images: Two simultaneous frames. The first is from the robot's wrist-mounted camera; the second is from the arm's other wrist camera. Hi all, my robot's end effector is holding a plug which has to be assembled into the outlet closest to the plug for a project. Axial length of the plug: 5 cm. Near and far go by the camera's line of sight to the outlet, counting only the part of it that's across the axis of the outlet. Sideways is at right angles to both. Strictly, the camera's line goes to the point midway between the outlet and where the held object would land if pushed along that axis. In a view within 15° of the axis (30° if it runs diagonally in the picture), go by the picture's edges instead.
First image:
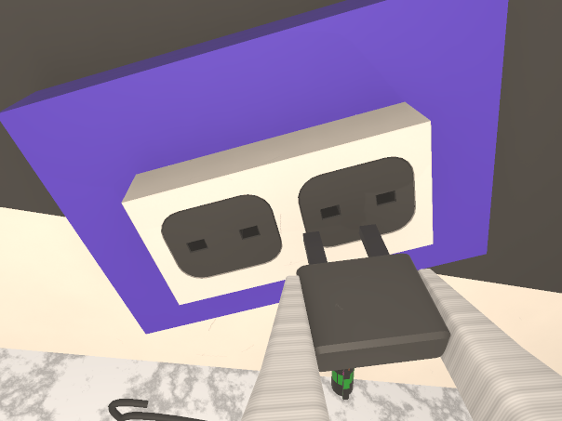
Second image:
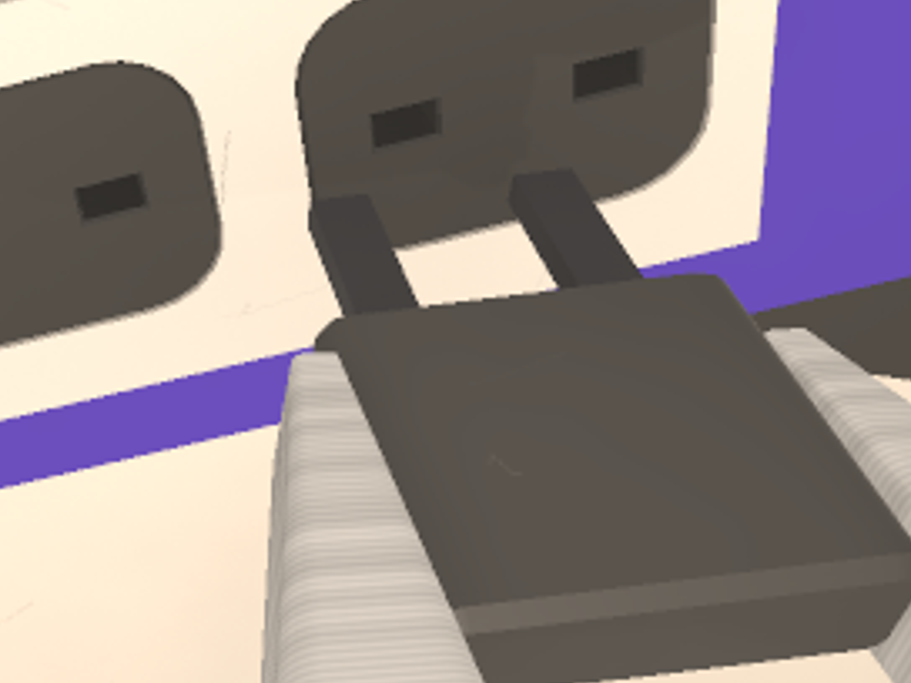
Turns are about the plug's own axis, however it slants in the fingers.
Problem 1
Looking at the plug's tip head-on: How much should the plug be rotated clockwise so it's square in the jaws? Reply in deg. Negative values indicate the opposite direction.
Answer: -6

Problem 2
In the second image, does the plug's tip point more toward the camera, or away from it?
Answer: Away

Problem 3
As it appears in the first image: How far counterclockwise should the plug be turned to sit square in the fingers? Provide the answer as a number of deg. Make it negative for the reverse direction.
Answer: -6
